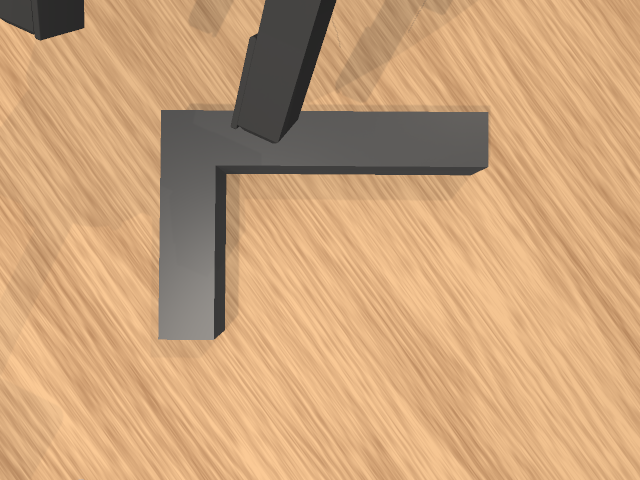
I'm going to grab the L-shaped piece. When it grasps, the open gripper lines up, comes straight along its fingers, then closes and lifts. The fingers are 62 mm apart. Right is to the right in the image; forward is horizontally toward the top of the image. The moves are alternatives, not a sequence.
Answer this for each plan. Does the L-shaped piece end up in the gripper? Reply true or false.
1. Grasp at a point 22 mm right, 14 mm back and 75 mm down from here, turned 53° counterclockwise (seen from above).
false
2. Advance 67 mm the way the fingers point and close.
false
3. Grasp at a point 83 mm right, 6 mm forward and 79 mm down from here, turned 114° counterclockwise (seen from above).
true
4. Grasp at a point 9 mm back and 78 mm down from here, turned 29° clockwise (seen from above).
true
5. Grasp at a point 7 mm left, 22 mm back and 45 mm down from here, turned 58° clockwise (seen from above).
false
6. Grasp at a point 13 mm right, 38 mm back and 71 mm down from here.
false
